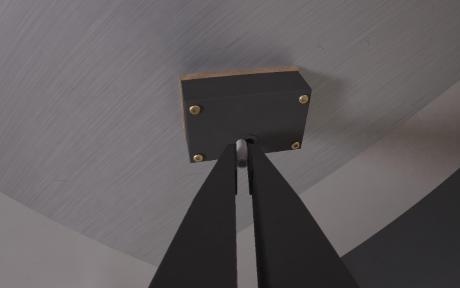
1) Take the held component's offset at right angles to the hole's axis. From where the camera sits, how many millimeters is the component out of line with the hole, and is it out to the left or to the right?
4.8 mm, to the left

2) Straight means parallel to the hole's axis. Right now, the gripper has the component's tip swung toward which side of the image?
Right

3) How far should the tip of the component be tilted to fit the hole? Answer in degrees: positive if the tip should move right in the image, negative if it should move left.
-7.0°

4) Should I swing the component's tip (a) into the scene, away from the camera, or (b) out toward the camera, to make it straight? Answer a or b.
b

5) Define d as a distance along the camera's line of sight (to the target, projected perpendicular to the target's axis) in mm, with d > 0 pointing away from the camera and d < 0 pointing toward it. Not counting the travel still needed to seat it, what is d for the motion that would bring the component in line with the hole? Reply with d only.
2.5

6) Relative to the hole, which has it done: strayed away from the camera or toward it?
toward

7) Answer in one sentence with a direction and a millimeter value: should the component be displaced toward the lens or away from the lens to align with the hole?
It should be displaced 2.5 mm away from the lens.
